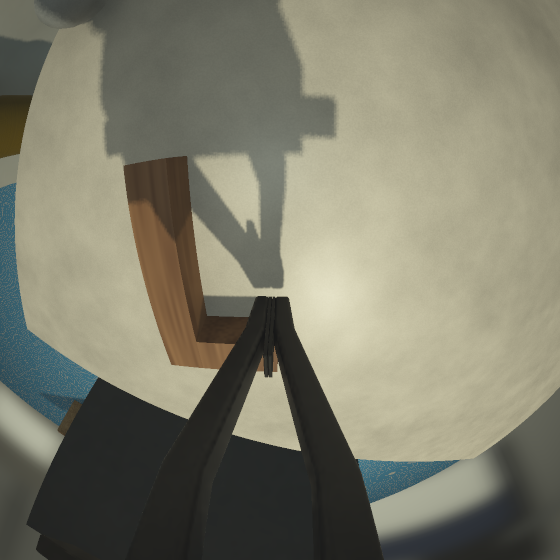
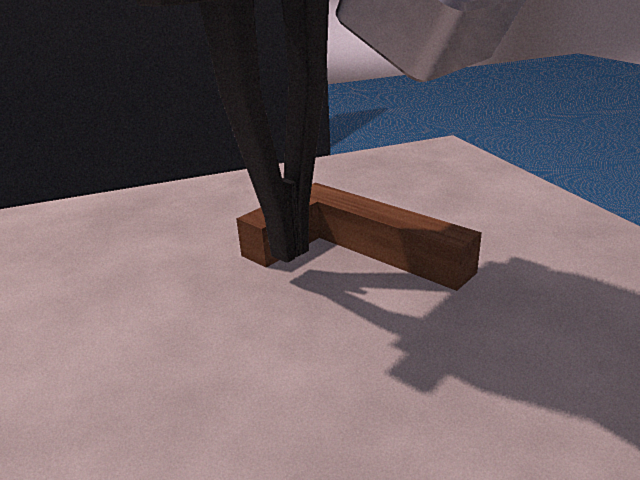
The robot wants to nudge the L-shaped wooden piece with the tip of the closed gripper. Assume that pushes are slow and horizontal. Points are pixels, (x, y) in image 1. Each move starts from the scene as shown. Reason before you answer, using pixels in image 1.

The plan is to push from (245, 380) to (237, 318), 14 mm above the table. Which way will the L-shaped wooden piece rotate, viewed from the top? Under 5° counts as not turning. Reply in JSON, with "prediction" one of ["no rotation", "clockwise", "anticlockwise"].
Center of mass: (192, 294)
Looking along the push, its line passes 23 mm right of the center of mass.
Pushing on the right turns it counterclockwise.
Answer: {"prediction": "anticlockwise"}

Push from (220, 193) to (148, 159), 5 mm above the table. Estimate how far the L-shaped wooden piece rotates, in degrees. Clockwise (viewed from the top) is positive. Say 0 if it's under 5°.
Center of mass: (192, 294)
Looking along the push, its line passes 50 mm right of the center of mass.
Pushing on the right turns it counterclockwise.
Answer: -18

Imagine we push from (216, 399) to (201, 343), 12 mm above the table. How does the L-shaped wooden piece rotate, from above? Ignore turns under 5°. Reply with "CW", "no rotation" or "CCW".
Center of mass: (192, 294)
Looking along the push, its line passes 1 mm left of the center of mass.
That leaves almost no lever to turn it.
Answer: no rotation

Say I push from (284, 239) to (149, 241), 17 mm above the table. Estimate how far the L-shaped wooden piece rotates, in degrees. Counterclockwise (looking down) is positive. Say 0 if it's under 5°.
Center of mass: (192, 294)
Looking along the push, its line passes 30 mm right of the center of mass.
Pushing on the right turns it counterclockwise.
Answer: 22

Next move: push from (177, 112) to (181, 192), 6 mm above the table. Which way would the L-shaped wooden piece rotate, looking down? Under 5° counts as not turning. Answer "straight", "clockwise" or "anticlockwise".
Center of mass: (192, 294)
The line of the push goes through the center of mass.
That leaves almost no lever to turn it.
Answer: straight

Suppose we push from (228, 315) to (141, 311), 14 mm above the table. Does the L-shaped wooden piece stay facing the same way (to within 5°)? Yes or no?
Center of mass: (192, 294)
Looking along the push, its line passes 10 mm left of the center of mass.
Pushing on the left turns it clockwise.
Answer: No

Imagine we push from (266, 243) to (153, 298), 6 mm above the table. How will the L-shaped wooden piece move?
Center of mass: (192, 294)
Looking along the push, its line passes 6 mm right of the center of mass.
Pushing on the right turns it counterclockwise.
Answer: It slides, and turns counterclockwise by about 35° (seen from above).
